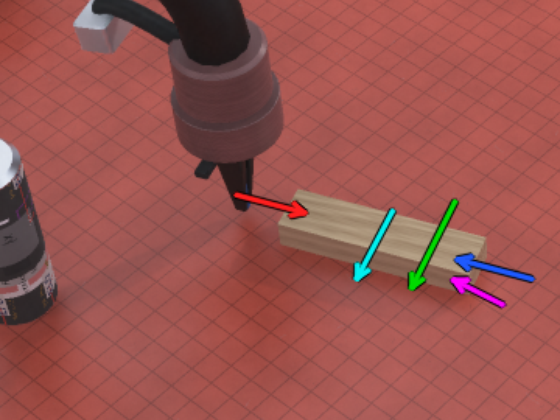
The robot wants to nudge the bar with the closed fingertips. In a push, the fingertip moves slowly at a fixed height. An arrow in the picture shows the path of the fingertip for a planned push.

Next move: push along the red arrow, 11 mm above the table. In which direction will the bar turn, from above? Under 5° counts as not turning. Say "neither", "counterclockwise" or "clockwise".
neither
